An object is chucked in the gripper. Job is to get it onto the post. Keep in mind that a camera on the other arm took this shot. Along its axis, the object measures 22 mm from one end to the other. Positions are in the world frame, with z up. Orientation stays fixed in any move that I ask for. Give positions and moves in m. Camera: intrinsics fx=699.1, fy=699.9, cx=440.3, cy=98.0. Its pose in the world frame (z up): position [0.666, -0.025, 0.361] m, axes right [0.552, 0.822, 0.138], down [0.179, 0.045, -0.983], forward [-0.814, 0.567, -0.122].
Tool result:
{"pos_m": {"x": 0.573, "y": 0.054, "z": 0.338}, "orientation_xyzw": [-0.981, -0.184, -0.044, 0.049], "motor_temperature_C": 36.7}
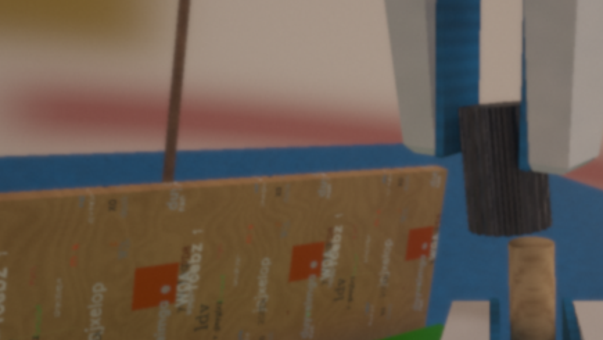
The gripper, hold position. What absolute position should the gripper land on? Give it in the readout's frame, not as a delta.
{"x": 0.573, "y": 0.054, "z": 0.338}
